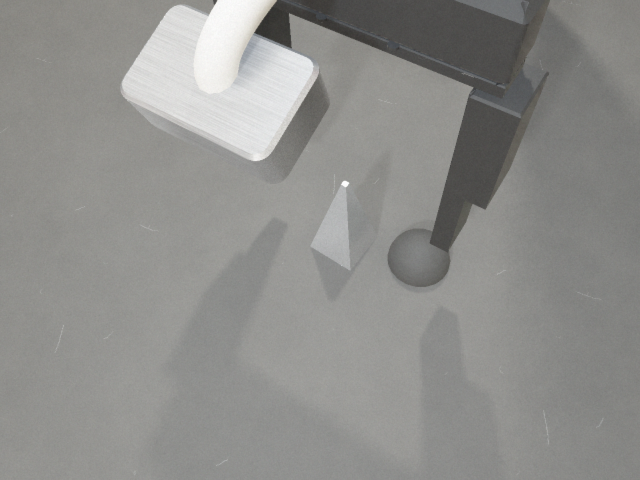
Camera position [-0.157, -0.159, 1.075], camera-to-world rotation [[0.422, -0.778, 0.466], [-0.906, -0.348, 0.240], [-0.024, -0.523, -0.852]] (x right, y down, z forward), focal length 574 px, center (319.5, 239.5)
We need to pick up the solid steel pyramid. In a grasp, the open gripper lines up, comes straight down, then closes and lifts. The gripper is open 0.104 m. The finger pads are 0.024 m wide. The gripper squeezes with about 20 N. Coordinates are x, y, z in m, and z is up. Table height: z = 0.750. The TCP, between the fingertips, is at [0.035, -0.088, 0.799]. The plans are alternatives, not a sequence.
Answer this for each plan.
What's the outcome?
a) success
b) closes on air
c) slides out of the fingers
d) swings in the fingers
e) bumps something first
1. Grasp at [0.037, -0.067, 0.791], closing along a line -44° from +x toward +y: c
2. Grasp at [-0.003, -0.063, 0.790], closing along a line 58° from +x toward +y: b
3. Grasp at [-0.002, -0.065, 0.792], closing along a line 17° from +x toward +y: b
